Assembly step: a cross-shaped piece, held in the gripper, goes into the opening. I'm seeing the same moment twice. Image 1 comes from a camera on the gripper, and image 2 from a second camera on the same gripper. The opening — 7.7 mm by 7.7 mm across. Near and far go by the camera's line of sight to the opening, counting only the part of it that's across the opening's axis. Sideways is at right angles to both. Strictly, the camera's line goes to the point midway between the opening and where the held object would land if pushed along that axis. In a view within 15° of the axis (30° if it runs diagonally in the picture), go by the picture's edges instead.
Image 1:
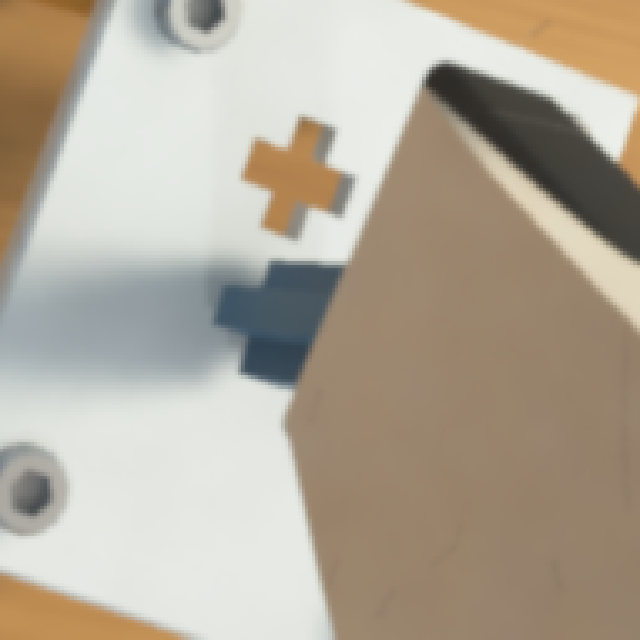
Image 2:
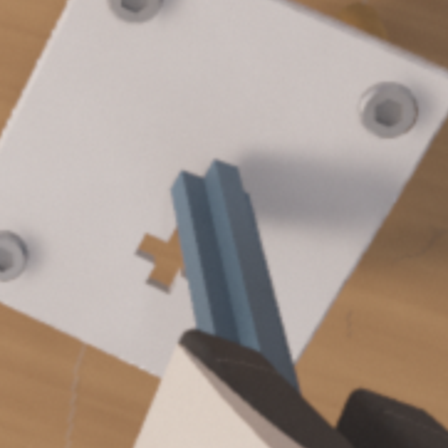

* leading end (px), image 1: [271, 323]
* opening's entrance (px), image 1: [298, 178]
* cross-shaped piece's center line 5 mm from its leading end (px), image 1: [298, 326]
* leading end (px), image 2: [209, 190]
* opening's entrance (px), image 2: [173, 259]
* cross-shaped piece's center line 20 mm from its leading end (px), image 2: [235, 307]
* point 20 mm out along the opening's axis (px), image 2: [173, 345]
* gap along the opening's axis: 1.8 mm
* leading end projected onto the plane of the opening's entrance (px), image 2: [208, 183]
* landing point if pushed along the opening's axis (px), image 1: [259, 317]
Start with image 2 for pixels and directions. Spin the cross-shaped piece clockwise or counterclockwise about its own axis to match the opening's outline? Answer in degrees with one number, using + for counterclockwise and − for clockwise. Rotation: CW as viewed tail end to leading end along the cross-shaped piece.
-1
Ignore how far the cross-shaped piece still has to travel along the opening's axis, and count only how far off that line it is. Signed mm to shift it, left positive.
3.7 mm
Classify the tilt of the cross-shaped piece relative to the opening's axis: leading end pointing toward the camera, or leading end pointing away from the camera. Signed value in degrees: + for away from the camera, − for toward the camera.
-11
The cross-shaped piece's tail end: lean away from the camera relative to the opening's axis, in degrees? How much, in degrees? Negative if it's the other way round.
11
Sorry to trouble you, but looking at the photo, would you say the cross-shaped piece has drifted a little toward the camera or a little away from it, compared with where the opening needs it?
toward
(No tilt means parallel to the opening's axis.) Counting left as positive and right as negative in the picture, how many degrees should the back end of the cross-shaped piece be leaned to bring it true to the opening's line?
6°
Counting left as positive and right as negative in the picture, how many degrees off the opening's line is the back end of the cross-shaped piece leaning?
-6°
